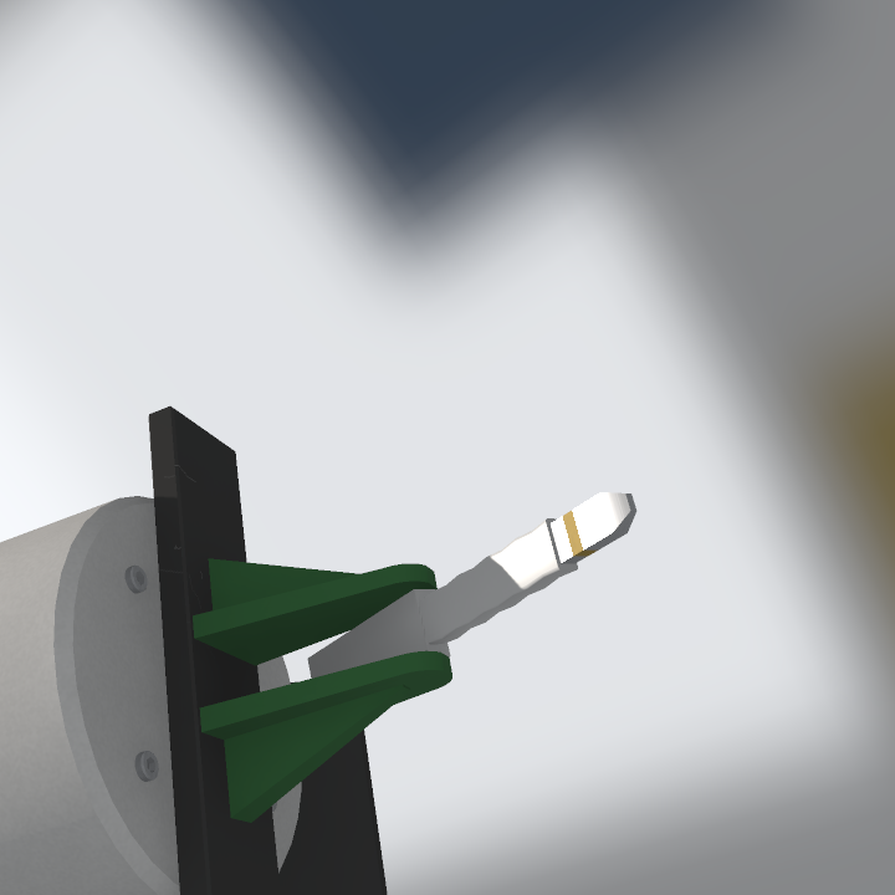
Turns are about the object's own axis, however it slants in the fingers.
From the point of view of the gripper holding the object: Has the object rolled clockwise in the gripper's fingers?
yes
